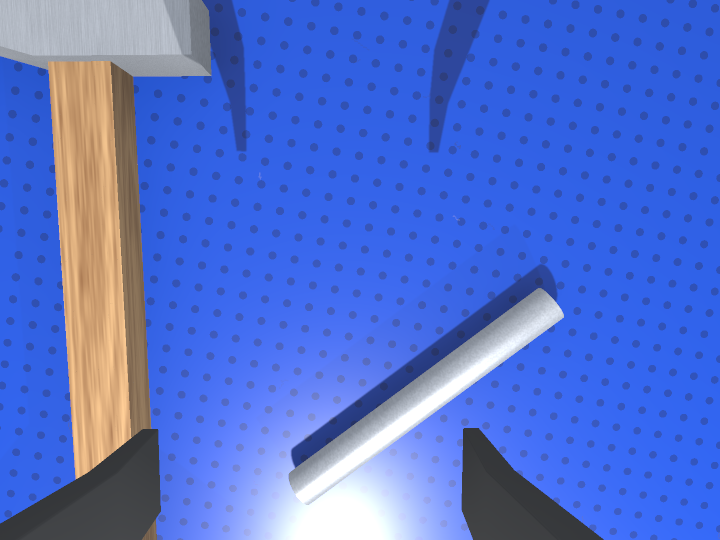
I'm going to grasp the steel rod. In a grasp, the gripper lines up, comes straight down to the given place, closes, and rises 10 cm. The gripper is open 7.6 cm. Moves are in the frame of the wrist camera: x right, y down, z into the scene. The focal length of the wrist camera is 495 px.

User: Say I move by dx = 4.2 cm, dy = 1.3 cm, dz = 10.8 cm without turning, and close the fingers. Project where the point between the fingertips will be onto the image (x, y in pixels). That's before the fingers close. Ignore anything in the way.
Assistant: [424, 405]

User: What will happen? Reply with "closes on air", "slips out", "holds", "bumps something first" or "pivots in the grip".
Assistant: slips out
